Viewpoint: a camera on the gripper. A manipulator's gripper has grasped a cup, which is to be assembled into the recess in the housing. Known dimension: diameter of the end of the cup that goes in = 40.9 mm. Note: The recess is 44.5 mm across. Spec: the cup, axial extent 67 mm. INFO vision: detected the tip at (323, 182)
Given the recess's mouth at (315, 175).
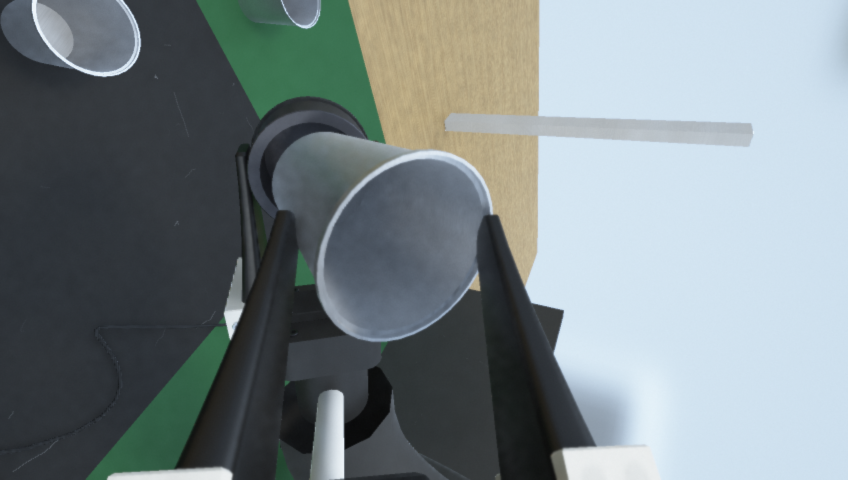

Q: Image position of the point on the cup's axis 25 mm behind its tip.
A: (351, 203)

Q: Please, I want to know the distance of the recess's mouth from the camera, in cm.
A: 18.4 cm

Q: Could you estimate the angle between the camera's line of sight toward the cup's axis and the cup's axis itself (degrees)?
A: 28

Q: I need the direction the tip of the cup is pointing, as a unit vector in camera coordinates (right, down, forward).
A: [-0.57, -0.40, 0.72]

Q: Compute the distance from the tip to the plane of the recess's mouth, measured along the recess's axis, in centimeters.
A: 1.31

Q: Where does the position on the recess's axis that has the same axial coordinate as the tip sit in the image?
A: (316, 184)

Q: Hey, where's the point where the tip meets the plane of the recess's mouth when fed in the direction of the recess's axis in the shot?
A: (322, 173)

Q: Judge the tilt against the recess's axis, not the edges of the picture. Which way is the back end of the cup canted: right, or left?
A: It's canted right.

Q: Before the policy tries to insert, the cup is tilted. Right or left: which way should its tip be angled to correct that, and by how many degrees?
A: Right, 20 degrees

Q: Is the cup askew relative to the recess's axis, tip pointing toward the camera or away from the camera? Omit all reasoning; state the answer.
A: toward

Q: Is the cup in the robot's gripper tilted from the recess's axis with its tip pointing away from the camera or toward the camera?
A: toward
